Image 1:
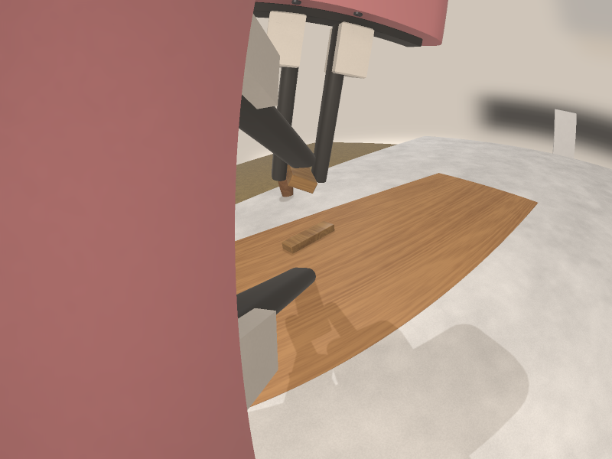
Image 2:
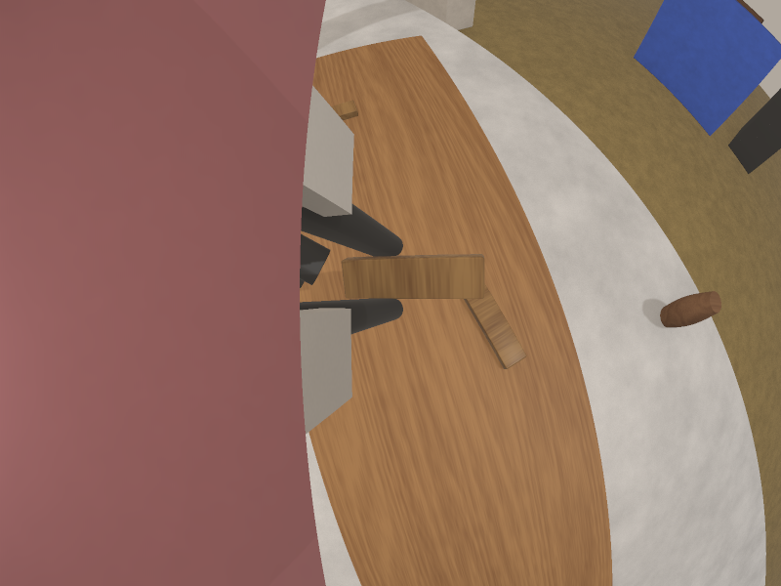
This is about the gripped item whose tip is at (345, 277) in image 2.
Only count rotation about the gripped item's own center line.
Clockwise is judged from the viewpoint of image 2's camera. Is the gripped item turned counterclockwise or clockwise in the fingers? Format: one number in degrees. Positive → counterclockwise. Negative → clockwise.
+17

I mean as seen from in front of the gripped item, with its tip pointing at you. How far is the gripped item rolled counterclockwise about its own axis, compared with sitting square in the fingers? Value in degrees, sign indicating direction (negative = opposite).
-17
